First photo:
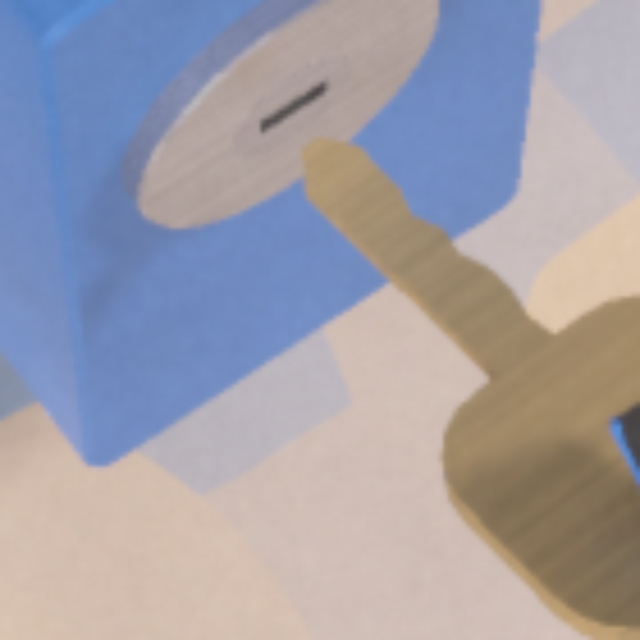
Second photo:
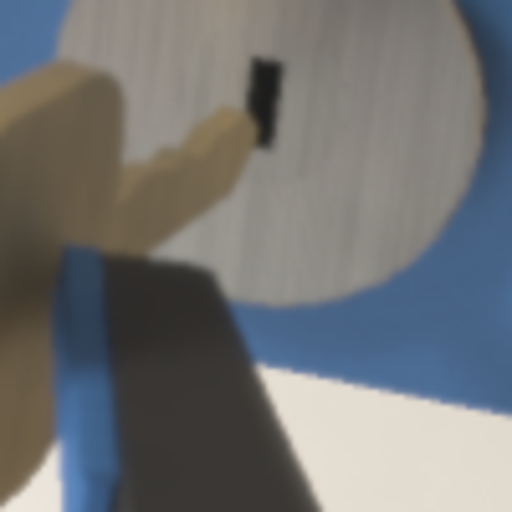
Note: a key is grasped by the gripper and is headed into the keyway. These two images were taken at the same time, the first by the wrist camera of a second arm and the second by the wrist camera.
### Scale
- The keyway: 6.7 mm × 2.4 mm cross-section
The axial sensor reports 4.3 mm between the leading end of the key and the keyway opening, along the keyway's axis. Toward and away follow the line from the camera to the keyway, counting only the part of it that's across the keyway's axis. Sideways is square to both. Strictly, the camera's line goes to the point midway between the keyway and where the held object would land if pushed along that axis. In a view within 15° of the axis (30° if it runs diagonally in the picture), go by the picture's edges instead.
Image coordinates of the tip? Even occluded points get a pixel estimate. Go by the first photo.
(311, 148)
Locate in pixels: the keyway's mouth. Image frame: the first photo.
(292, 107)
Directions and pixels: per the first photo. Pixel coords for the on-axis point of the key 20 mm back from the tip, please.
(467, 300)
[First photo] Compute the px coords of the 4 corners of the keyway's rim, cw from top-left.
(259, 121), (326, 79), (325, 92), (259, 134)
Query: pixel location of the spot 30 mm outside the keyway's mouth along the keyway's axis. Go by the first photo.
(510, 379)
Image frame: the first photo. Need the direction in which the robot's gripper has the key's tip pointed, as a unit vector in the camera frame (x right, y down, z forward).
[-0.59, -0.63, 0.51]
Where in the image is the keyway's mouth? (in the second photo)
(262, 103)
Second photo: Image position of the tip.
(242, 137)
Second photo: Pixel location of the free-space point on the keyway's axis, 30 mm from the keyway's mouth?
(185, 261)
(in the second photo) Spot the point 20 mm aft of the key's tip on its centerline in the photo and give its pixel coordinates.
(134, 211)
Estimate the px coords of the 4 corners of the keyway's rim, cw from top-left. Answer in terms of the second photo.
(251, 55), (285, 61), (273, 151), (240, 144)
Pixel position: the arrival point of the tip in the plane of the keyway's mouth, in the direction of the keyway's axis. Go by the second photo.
(252, 117)
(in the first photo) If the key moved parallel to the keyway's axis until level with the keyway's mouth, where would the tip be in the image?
(281, 111)
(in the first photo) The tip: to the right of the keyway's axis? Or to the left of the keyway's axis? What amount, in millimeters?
0.9 mm left
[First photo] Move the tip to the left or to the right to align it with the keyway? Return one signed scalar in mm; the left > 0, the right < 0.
-0.9
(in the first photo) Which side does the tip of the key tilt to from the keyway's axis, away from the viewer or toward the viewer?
away
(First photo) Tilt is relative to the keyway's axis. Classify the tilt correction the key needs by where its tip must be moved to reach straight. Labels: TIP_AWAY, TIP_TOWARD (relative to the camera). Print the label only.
TIP_TOWARD
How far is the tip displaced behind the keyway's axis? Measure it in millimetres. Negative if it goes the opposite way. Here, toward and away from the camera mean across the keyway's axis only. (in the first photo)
-0.9
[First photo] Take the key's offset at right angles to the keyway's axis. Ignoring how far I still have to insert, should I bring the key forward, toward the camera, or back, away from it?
I should bring it back.
